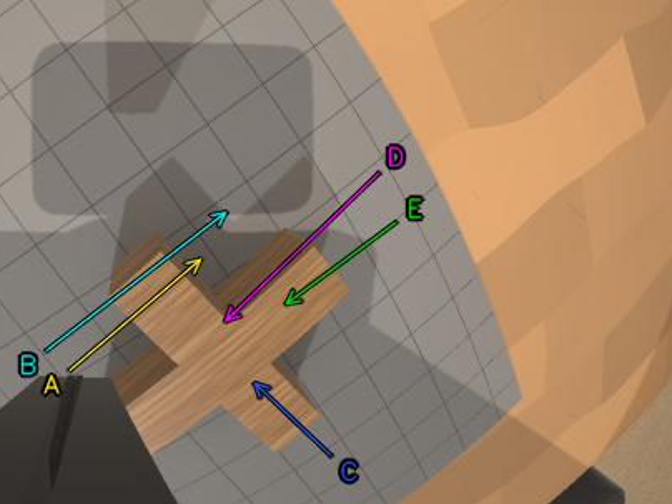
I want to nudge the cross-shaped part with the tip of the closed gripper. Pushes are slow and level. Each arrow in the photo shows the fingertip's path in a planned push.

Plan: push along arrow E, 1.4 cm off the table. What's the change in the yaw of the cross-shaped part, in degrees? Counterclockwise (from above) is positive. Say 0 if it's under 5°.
0
